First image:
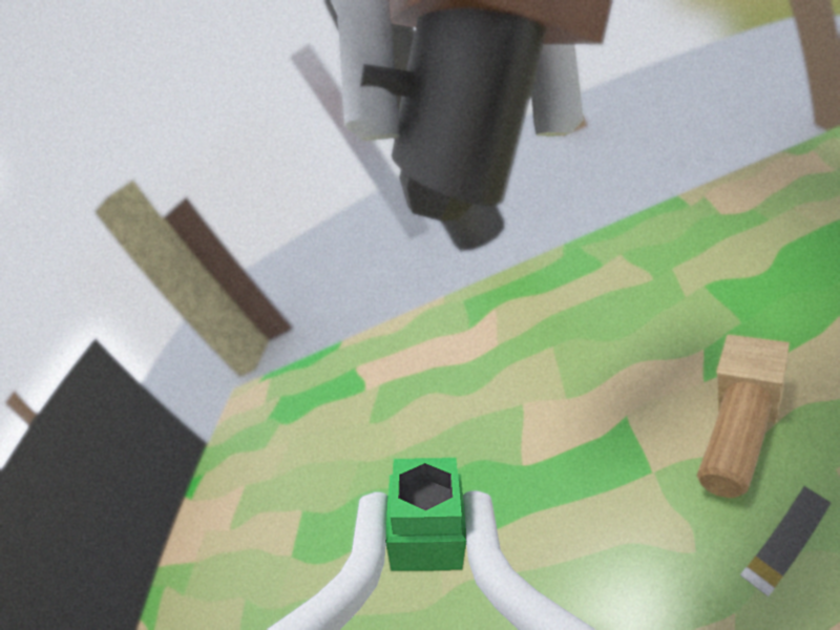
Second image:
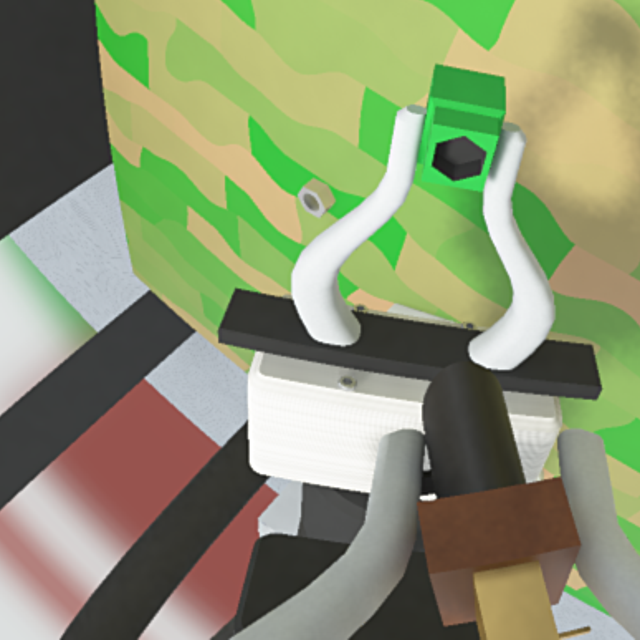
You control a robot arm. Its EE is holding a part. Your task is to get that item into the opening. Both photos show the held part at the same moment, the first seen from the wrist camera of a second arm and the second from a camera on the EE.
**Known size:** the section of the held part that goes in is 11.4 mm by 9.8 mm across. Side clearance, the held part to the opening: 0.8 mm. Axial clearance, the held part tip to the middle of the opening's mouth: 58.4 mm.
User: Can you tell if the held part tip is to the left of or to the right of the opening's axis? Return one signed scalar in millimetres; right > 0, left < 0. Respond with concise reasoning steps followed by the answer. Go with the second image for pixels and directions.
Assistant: Tip at [456, 382], opening at [458, 159]
Gap along the axis ≈ 58.4 mm
Pushed straight in, it lands at [466, 159]
Its miss has a component of 7.6 px right
Scale that way ≈ 4.52 px/mm
Offset = 7.6 / 4.52 = 1.7 mm
So: 1.7

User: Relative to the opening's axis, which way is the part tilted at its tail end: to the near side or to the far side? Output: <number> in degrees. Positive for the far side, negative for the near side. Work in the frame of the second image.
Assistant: 2

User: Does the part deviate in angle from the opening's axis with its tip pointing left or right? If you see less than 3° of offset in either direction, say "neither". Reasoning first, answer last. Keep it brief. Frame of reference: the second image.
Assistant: Tip at [456, 382]
30 mm back along its center line: [495, 558]
If it were straight, that would be at [450, 559]
The difference has a component of 45.5 px right
At about 7.39 px/mm, that's 45.5 / 7.39 = 6.2 mm
Its tail end leans asin(6.2 / 30) = 12° that way, so its tip points left
So: Left

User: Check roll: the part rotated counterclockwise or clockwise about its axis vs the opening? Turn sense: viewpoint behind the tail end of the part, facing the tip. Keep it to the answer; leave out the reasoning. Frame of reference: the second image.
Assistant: Counterclockwise
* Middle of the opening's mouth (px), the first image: [425, 485]
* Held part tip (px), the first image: [432, 212]
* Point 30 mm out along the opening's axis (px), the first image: [423, 377]
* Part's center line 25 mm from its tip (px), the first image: [471, 31]
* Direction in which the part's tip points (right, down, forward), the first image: [-0.19, 0.85, 0.50]
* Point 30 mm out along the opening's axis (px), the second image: [453, 256]
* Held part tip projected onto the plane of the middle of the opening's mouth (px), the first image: [433, 484]
